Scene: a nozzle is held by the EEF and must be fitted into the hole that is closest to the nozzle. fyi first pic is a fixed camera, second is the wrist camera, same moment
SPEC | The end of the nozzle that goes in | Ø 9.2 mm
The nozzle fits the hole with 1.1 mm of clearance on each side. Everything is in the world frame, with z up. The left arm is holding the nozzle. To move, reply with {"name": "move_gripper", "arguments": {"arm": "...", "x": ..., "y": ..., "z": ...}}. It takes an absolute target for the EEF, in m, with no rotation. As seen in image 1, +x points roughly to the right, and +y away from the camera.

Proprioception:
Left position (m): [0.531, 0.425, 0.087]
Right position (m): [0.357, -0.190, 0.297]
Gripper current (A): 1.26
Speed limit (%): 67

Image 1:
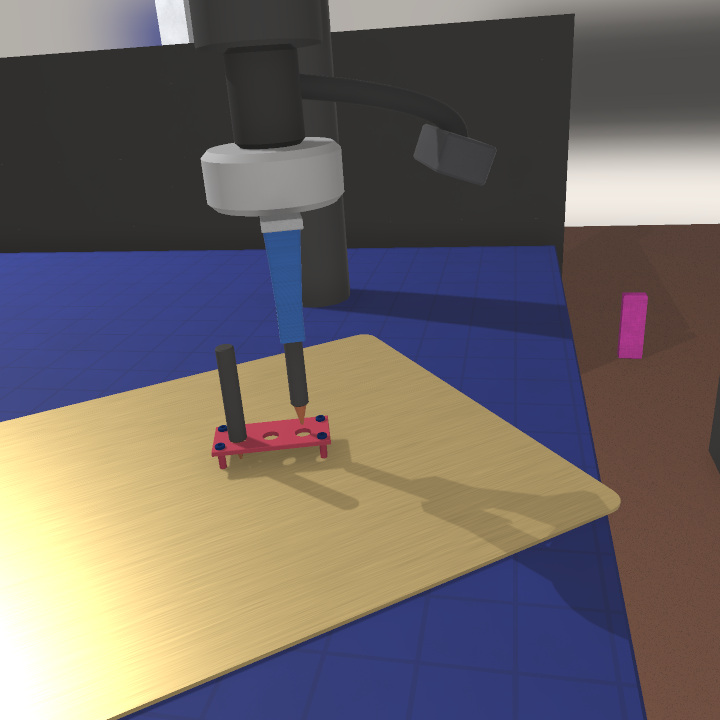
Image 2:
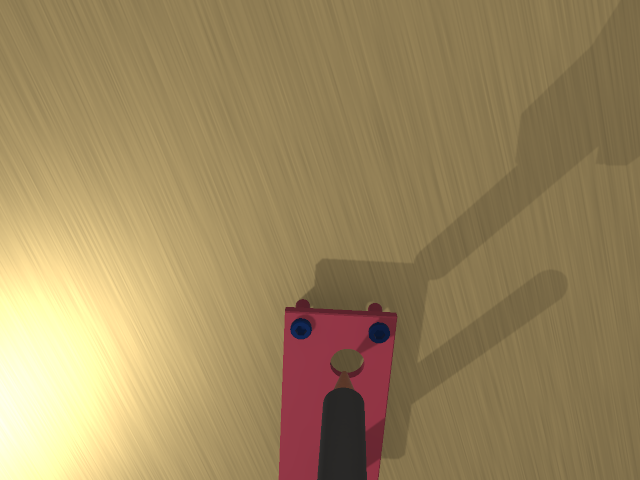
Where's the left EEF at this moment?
[0.531, 0.425, 0.087]
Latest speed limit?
67%
